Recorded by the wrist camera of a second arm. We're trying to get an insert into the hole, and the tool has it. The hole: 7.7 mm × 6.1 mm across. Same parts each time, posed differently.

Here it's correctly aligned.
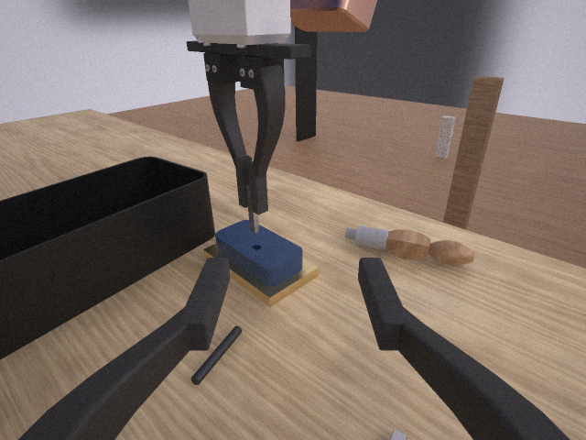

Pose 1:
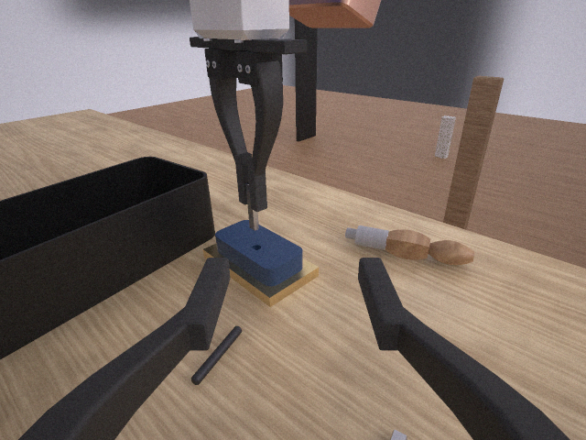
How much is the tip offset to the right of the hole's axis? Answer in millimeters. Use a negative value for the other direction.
0
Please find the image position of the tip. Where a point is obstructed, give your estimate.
[254, 228]

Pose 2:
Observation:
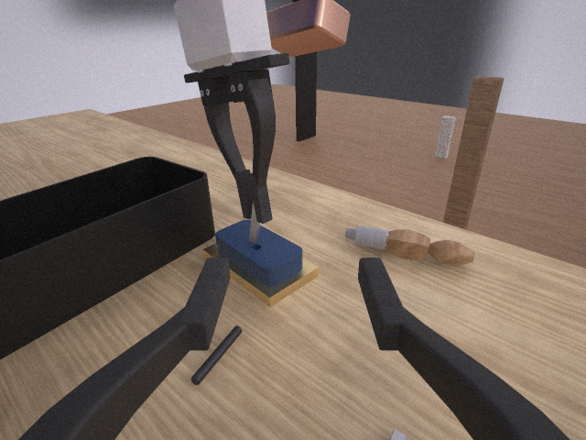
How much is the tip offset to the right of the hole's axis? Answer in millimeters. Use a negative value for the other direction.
-1
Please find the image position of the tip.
[253, 241]

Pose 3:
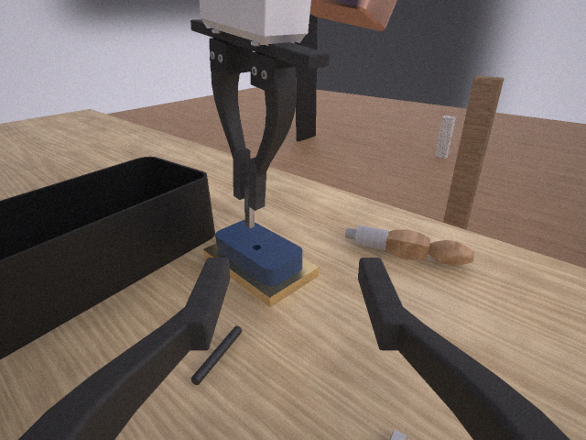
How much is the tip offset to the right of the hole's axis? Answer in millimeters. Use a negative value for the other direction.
-3
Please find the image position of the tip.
[249, 226]

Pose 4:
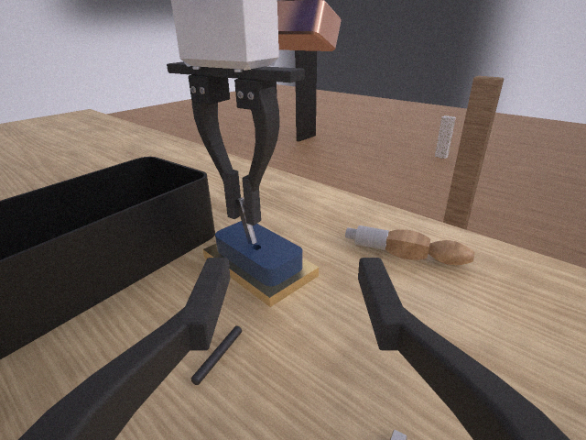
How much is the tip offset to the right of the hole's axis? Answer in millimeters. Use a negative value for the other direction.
-2
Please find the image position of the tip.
[252, 243]

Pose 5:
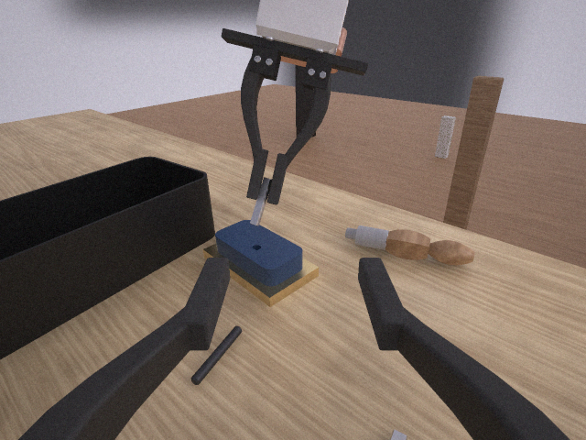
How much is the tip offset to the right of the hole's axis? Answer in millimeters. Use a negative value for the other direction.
0
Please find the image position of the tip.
[254, 224]
